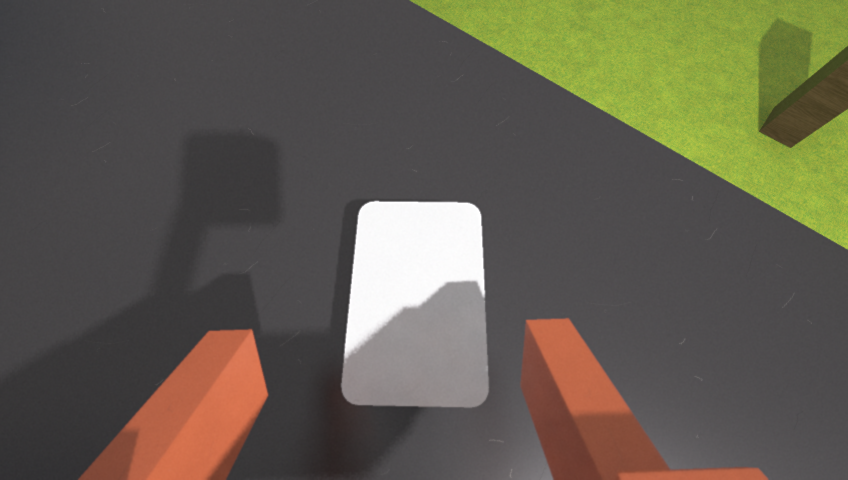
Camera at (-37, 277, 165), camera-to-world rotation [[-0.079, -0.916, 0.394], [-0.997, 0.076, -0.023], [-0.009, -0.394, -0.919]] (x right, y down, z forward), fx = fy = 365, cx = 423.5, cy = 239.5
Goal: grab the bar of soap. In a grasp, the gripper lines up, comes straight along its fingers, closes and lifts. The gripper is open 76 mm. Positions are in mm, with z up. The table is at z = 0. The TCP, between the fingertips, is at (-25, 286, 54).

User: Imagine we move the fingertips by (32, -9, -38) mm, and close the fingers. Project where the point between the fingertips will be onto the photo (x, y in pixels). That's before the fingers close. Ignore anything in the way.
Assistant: (417, 284)

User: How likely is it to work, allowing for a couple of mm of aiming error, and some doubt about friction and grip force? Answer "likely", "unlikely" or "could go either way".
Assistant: likely
